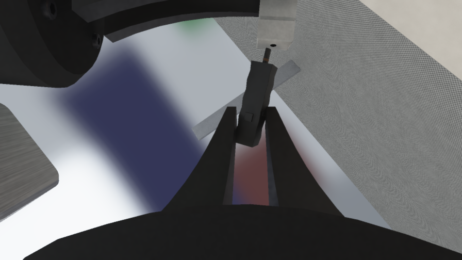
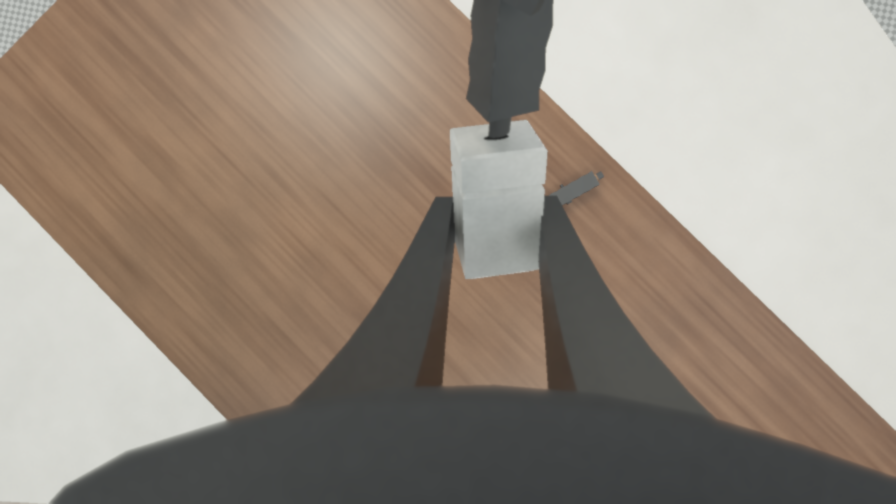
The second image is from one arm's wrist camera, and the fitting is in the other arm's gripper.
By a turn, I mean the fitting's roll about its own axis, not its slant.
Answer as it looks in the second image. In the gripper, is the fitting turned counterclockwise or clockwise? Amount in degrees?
16 deg counterclockwise

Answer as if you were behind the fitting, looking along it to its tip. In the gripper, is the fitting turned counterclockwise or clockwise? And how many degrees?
16 deg counterclockwise
